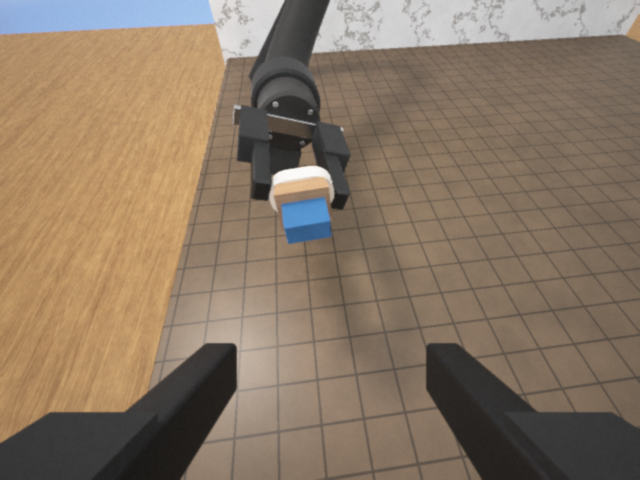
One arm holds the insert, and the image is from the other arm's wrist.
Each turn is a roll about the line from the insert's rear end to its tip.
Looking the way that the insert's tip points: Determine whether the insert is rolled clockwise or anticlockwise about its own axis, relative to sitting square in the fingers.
clockwise
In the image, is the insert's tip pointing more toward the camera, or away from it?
toward
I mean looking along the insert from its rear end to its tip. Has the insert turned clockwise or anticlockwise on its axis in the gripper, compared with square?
clockwise
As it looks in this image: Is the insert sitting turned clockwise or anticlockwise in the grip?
anticlockwise
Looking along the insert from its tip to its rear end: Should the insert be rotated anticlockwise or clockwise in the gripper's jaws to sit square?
clockwise
